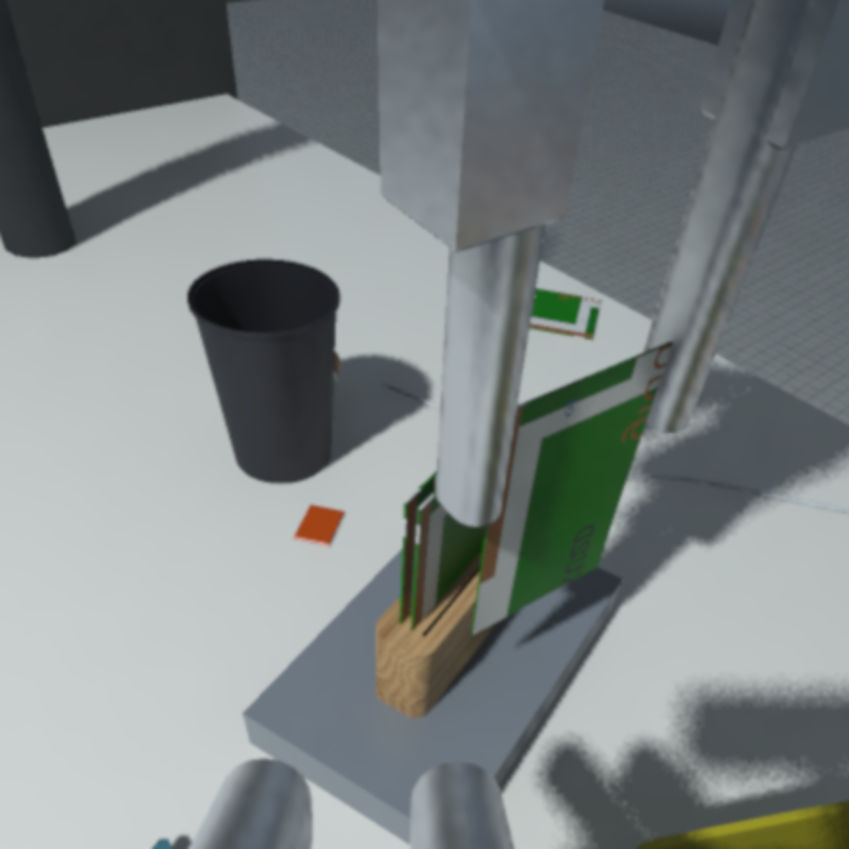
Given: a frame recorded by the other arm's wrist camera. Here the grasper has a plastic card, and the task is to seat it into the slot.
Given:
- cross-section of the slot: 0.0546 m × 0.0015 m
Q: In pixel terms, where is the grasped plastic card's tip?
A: (536, 599)
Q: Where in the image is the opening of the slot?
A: (465, 585)
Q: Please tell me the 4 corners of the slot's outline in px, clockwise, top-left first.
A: (501, 540), (504, 542), (426, 635), (422, 633)
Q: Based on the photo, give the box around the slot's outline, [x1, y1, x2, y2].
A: [422, 540, 504, 635]
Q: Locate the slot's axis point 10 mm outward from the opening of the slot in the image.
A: (468, 564)
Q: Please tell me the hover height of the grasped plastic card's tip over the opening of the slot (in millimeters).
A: 3
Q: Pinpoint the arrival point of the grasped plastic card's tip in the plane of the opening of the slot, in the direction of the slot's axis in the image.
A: (535, 604)
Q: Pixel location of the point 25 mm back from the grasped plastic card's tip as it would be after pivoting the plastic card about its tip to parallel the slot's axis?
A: (550, 545)
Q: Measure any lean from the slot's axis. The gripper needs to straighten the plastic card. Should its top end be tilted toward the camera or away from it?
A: away
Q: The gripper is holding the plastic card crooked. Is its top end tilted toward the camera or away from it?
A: toward
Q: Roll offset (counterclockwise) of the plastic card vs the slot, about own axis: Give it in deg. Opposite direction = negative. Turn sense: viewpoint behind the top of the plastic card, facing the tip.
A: -23
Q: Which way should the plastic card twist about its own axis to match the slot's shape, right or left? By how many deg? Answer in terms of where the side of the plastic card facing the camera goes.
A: 23° right
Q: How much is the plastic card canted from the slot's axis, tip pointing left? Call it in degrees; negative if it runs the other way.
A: -1
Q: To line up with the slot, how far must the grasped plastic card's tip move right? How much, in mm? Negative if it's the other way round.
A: -24
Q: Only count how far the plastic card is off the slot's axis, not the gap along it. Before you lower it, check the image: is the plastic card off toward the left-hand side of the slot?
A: No
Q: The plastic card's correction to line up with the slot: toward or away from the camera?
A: Away
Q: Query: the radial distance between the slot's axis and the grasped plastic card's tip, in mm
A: 25
